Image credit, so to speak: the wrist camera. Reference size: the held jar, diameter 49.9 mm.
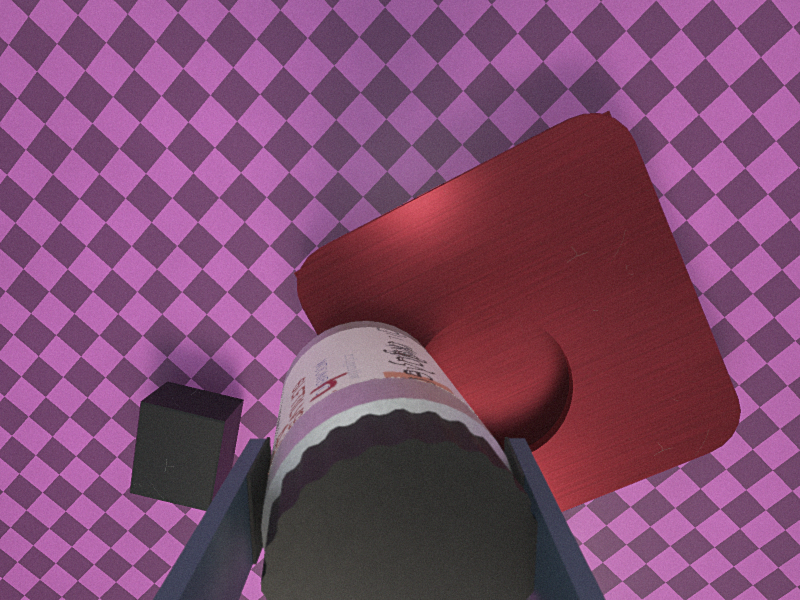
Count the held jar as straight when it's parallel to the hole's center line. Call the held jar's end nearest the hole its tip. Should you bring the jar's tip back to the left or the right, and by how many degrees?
The right, 13°
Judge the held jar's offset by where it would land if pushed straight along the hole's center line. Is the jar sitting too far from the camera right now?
No
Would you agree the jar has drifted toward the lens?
Yes
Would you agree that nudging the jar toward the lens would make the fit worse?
Yes
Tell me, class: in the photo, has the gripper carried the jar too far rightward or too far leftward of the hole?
It has carried it too far leftward.
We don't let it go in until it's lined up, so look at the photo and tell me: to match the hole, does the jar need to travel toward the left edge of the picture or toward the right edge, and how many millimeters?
Toward the right edge, 42 mm
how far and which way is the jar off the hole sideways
42 mm left
